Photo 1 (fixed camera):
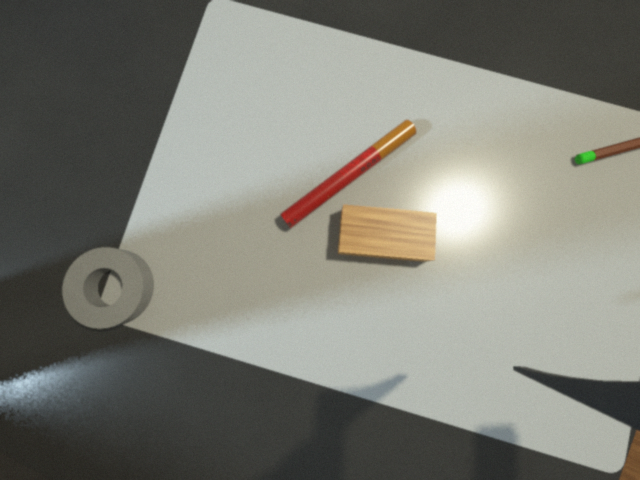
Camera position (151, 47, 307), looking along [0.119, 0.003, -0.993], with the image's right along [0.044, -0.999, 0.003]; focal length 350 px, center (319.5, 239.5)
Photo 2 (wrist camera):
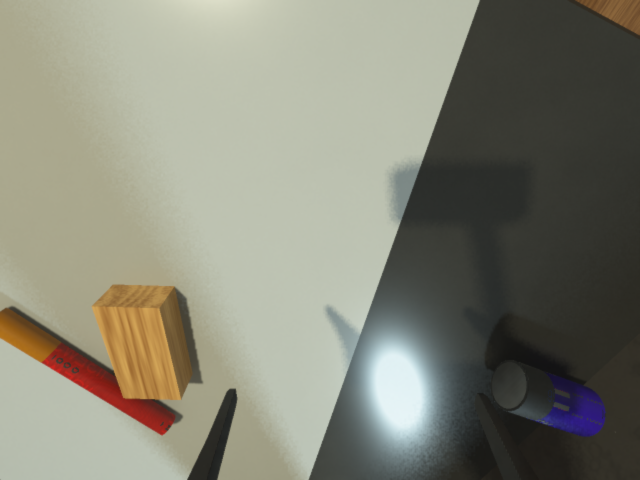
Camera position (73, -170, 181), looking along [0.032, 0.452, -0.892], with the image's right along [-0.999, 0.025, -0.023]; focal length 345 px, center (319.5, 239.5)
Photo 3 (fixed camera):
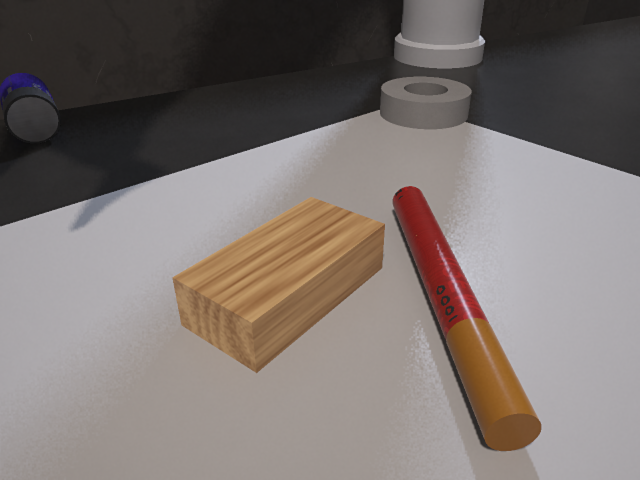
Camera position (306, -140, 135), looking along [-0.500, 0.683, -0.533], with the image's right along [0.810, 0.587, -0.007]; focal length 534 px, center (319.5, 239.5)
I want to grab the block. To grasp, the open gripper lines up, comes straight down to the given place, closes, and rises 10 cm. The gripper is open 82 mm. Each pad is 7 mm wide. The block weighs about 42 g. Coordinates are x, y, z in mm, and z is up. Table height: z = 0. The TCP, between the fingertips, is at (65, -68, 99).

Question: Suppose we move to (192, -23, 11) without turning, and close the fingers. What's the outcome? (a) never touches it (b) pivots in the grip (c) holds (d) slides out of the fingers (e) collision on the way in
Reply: c

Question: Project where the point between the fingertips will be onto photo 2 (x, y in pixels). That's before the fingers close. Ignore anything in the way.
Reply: (145, 326)

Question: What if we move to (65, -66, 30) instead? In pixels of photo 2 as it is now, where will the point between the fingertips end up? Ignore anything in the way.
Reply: (346, 286)

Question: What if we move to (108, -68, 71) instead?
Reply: (247, 339)
